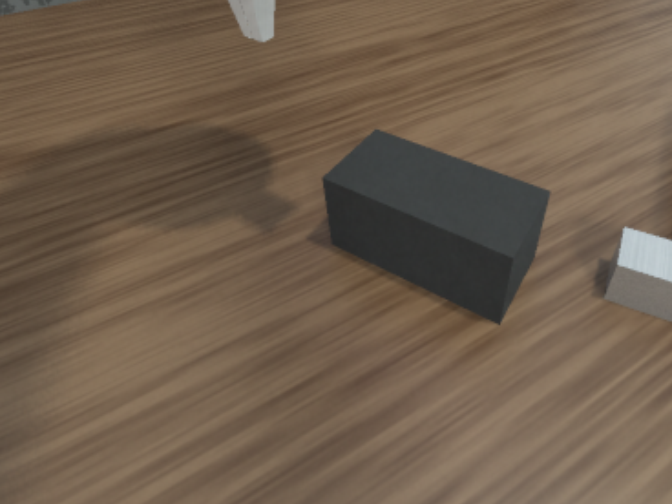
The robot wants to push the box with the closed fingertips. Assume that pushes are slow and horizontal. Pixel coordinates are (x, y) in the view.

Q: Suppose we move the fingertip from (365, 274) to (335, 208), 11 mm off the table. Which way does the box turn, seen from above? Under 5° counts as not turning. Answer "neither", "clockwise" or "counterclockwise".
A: clockwise
